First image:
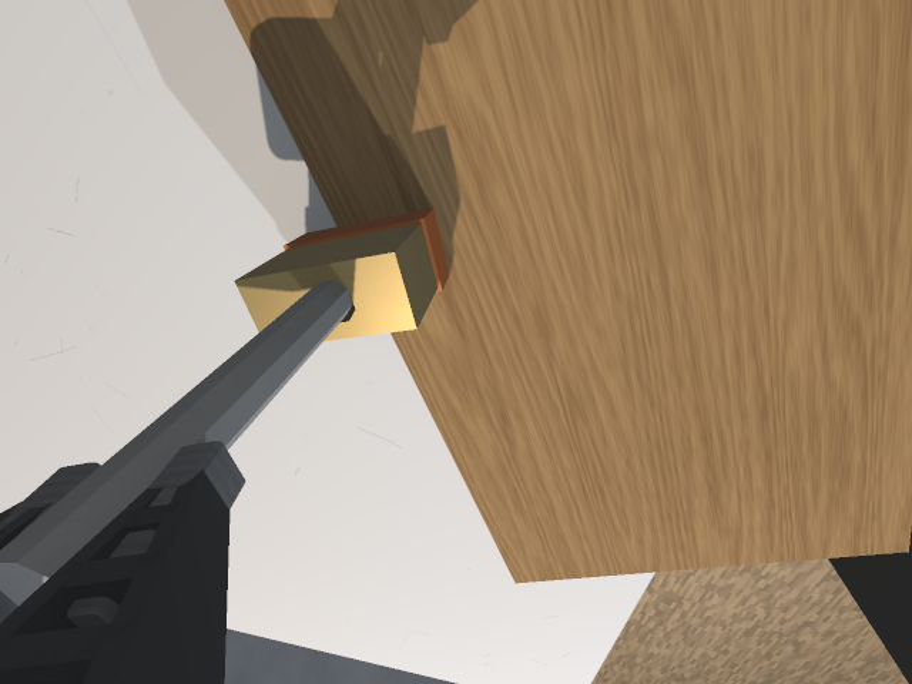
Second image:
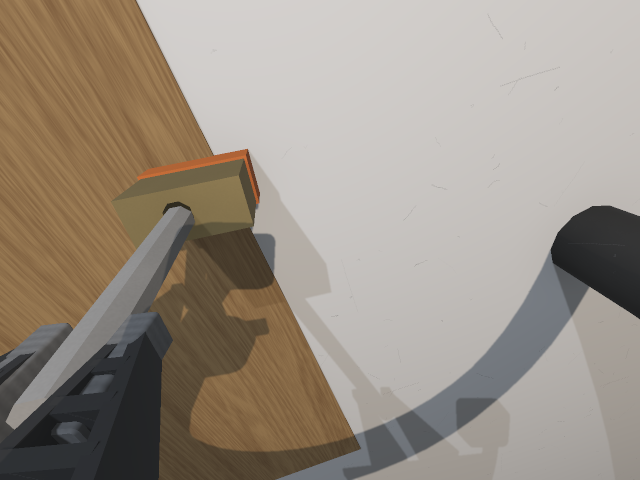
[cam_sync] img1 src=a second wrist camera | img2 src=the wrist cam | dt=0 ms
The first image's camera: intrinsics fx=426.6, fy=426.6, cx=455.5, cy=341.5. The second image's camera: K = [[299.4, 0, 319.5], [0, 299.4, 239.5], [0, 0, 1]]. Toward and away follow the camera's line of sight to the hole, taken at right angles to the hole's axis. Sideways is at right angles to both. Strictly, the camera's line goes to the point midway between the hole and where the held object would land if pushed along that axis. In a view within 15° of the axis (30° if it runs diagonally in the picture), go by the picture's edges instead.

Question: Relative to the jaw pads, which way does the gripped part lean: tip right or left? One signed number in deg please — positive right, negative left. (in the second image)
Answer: -9
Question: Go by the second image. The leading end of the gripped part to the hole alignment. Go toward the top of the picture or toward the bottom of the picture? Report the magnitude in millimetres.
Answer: 2 mm up
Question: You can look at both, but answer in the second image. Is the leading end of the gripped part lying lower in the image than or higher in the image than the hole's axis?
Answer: Lower
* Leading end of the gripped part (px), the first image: [332, 299]
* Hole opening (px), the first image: [335, 304]
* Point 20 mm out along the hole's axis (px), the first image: [307, 333]
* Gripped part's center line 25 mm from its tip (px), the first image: [295, 335]
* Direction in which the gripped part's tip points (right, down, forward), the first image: [0.15, -0.48, 0.86]
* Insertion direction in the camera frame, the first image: [0.15, -0.48, 0.86]
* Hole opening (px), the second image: [178, 215]
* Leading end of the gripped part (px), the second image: [180, 219]
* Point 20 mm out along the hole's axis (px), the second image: [165, 233]
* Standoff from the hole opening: 0 mm
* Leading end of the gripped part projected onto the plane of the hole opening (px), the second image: [180, 219]
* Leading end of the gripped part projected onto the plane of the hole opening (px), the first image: [332, 298]
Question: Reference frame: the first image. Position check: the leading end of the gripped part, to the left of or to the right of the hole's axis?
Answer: Left
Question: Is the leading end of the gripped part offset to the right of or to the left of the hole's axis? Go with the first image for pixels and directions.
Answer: Left
